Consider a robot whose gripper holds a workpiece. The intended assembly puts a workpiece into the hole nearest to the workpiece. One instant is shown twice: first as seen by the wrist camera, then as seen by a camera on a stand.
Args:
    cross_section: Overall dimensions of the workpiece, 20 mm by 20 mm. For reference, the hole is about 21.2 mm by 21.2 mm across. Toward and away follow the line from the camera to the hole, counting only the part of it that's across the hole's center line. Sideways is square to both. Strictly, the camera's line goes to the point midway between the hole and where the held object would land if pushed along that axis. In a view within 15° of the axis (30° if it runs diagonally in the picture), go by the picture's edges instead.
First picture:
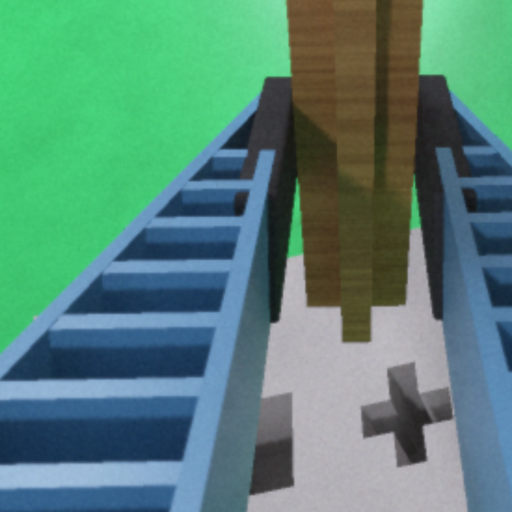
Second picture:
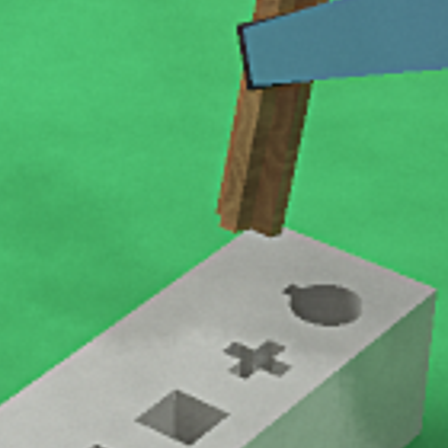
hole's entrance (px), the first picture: [406, 412]
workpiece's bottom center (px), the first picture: [356, 292]
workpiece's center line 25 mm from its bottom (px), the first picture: [356, 221]
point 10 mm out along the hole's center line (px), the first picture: [396, 394]
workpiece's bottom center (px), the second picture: [248, 224]
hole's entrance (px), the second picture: [257, 359]
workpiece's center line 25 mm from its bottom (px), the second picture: [264, 140]
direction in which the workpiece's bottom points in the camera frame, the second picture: [-0.16, 0.87, 0.46]
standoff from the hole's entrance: 44.5 mm
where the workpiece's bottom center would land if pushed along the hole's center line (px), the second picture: [242, 352]
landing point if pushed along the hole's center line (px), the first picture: [403, 386]
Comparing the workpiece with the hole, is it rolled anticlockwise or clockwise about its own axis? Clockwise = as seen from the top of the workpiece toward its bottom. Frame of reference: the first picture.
clockwise
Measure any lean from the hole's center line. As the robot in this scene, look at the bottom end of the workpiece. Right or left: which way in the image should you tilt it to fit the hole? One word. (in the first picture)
right
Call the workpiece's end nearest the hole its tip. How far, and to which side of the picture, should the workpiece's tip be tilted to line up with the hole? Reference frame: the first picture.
13° to the right
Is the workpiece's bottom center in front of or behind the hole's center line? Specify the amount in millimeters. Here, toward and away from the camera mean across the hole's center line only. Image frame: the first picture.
behind, 5.1 mm
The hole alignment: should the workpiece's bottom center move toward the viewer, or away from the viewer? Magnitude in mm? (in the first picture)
toward, 5.1 mm
